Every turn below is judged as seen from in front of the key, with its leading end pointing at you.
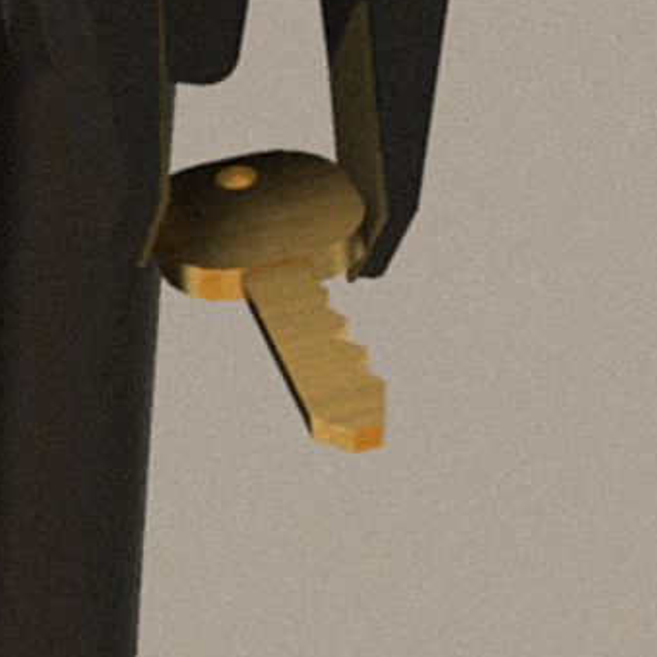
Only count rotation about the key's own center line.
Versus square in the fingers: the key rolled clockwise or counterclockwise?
counterclockwise
